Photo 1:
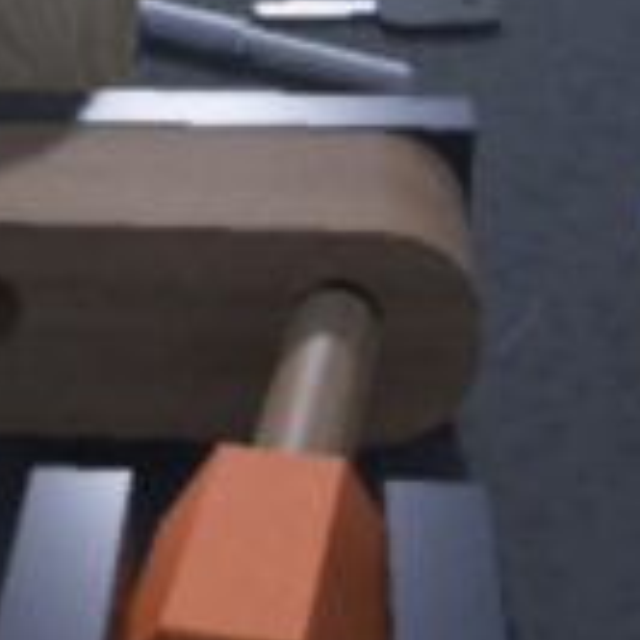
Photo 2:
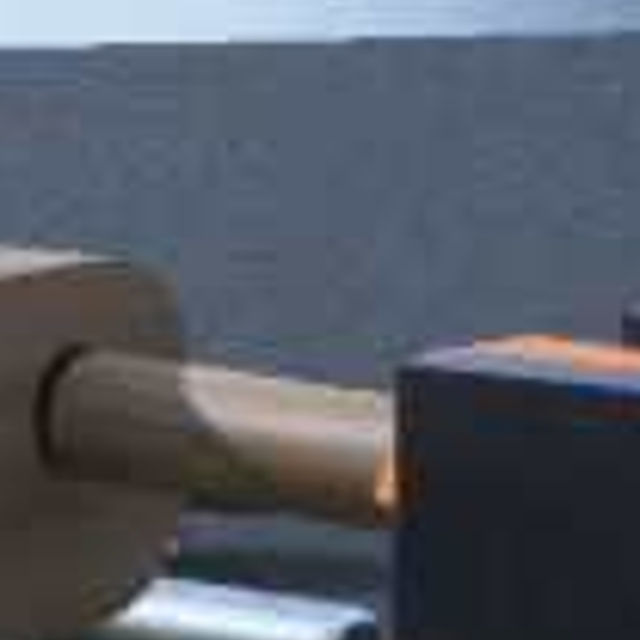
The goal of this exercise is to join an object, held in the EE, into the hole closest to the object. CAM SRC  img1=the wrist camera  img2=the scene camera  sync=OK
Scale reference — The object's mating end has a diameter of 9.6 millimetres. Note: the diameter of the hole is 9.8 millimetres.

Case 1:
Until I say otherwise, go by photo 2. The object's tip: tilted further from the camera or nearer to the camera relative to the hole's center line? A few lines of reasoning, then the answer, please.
If it were straight, the object would be seen about 55° from end-on
It's seen about 47° from end-on
Its back end leans 55 - 47 = 8° nearer to the camera, so its tip points further from the camera
Final answer: further

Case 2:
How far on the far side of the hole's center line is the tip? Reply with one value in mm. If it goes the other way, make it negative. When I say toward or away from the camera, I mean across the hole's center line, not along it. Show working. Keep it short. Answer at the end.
Photo 2: tip at [80, 413], hole at [72, 411]
Photo 1: tip at [337, 321], hole at [336, 318]
Let g be the gap along the axis, d the offset away from photo 2's camera, and s the offset downward in photo 2
s ≈ 0.1 mm
In photo 2 it looks 0.6 mm out along the axis: 0.82 g + 0.57 d = 0.6
In photo 1 it looks 0.0 mm across the axis (right is positive): 0.97 d - 0.24 s = 0.0
Solving: g = 0.7 mm, d = 0.0 mm
Final answer: 0.0

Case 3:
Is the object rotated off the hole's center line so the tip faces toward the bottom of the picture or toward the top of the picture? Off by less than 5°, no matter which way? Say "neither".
neither

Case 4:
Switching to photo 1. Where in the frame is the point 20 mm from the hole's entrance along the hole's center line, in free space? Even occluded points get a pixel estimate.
[339, 421]

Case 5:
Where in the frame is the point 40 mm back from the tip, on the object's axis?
[277, 549]

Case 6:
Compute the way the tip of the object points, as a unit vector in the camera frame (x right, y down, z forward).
[0.21, -0.46, 0.86]

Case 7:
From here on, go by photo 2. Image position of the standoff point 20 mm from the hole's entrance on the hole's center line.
[299, 438]

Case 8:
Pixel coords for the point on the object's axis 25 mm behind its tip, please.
[334, 456]

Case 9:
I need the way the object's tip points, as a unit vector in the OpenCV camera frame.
[-0.75, -0.21, 0.63]

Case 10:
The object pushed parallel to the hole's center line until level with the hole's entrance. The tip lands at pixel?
[73, 412]

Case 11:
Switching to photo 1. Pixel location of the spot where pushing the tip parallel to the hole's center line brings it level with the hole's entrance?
[337, 318]
